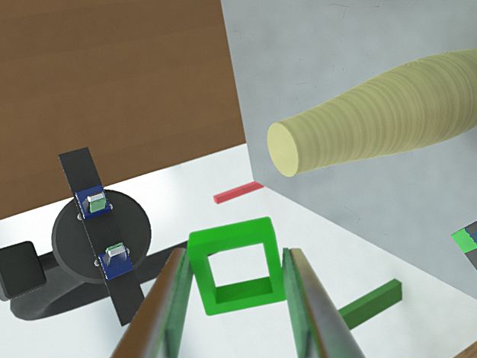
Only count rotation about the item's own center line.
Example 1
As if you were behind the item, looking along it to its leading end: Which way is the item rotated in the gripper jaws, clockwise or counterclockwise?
Counterclockwise
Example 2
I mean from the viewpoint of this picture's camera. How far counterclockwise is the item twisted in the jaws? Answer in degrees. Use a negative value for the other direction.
11
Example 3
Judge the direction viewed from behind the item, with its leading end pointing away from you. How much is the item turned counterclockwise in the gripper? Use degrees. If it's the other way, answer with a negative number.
11
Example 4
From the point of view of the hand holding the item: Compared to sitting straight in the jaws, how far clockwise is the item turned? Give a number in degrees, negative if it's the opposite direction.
-11
